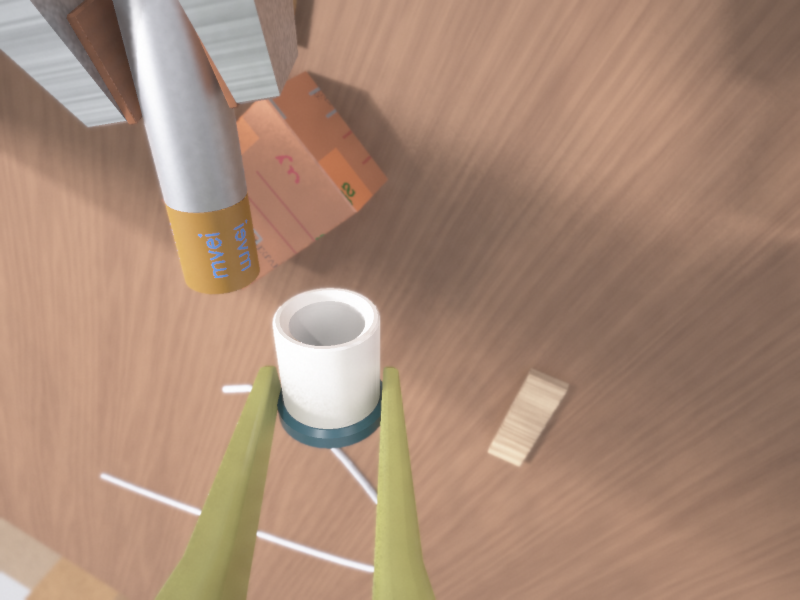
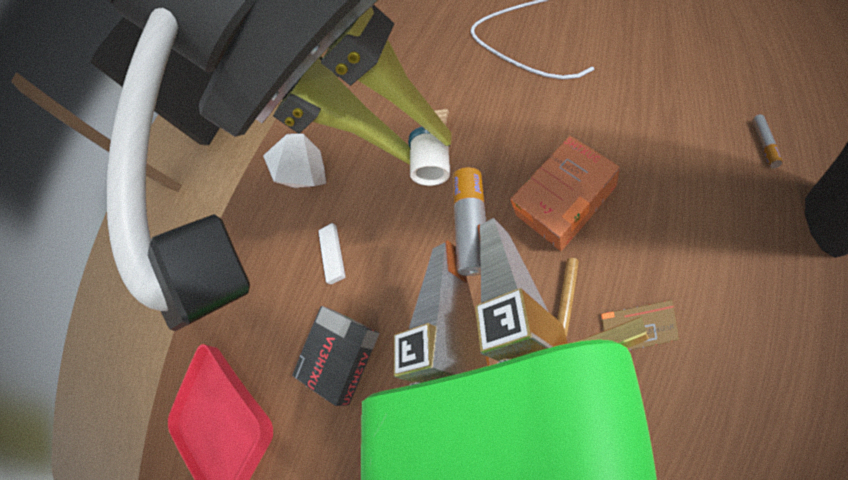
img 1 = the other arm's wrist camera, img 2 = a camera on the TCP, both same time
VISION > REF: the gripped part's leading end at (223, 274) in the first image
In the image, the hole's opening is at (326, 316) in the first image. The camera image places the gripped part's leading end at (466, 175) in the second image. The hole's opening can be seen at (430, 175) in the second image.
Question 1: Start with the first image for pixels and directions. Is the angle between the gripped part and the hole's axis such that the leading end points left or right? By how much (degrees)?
Right, 1°
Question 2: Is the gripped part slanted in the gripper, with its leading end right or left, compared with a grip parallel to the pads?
Left
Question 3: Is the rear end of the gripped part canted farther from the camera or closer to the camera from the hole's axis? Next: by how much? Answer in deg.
Closer, 1°
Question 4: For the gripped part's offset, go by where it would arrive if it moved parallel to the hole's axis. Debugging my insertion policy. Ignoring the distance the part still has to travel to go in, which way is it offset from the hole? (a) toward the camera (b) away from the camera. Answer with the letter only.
b
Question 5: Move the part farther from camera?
No
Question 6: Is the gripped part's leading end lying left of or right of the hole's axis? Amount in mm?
Left, 18.7 mm
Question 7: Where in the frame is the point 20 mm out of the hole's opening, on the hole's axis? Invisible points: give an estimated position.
(320, 224)
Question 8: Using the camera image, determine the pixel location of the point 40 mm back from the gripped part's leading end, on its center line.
(177, 57)
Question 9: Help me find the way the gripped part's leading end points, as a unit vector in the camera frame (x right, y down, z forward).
[-0.01, 0.80, 0.60]
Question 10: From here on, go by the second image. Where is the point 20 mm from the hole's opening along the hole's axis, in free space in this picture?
(430, 209)
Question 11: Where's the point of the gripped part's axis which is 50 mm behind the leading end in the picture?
(473, 271)
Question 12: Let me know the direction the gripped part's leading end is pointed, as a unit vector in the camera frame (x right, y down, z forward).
[0.00, -0.92, 0.38]
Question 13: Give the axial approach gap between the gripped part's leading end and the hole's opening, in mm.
6.2 mm
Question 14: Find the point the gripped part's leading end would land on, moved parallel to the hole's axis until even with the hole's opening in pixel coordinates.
(466, 164)
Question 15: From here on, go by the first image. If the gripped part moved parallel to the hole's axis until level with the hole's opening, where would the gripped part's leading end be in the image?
(228, 300)
